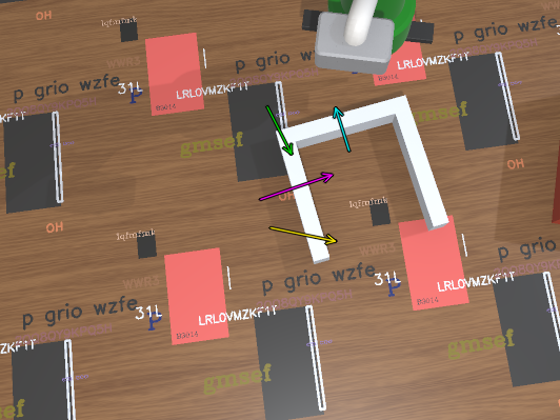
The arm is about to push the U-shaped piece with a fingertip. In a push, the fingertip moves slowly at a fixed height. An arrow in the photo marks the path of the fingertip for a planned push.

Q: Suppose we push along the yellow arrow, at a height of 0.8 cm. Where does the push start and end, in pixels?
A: From (270, 227) to (335, 241)

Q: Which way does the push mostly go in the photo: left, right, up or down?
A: right

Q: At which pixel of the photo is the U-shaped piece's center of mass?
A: (355, 163)

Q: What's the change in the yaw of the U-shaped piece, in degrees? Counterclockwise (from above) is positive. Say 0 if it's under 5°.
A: 16
